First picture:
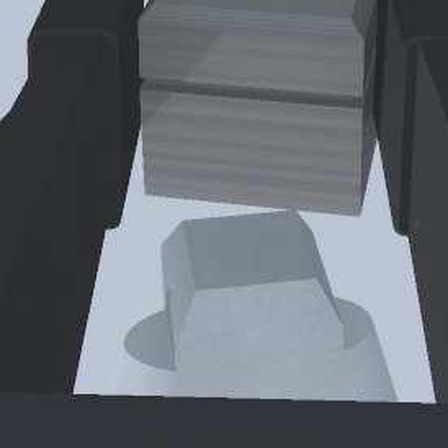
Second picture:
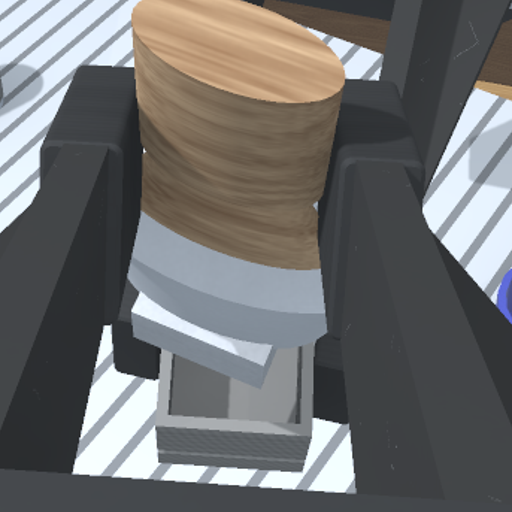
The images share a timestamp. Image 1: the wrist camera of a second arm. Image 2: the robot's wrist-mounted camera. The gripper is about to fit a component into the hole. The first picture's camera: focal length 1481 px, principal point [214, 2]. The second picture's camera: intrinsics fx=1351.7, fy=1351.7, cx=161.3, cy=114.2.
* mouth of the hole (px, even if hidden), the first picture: [270, 148]
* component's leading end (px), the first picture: [247, 248]
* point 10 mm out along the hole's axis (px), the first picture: [270, 216]
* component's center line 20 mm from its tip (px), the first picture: [249, 373]
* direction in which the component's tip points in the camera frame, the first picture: [-0.02, -0.89, -0.45]
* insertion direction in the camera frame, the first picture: [-0.02, -0.89, -0.45]
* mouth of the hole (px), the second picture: [237, 356]
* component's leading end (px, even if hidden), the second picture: [222, 316]
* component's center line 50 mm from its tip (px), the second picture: [230, 170]
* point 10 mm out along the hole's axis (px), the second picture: [239, 334]
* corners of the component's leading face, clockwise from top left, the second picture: [196, 258], [284, 293], [248, 377], [159, 340]
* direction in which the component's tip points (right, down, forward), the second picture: [0.02, 0.49, 0.87]
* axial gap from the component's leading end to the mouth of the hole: 14.4 mm
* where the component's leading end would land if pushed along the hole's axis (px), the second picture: [220, 348]
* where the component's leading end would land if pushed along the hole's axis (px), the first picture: [245, 151]
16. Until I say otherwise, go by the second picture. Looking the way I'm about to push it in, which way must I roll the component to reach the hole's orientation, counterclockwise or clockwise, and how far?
Counterclockwise, 19°.
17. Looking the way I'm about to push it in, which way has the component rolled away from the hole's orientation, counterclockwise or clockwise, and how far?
Clockwise, 19°.
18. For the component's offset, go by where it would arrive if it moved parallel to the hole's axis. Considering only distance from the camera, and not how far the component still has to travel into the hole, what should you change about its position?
Move it closer to the camera
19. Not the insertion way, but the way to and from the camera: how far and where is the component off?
1.1 mm too far from the camera
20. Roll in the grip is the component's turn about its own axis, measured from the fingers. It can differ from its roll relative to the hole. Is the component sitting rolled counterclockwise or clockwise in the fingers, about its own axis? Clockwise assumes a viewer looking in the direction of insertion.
clockwise
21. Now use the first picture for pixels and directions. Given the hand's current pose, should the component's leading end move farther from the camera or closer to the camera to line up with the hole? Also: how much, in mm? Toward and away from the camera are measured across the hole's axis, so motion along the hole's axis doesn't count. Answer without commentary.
farther, 0.6 mm
